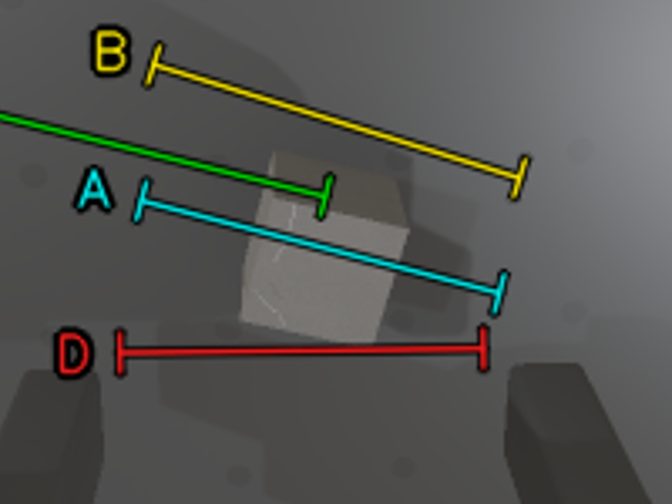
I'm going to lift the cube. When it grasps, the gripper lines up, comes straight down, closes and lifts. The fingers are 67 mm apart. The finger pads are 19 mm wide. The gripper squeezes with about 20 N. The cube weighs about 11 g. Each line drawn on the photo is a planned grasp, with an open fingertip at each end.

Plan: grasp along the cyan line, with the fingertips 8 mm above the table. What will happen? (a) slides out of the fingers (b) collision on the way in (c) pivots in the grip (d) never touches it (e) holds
e
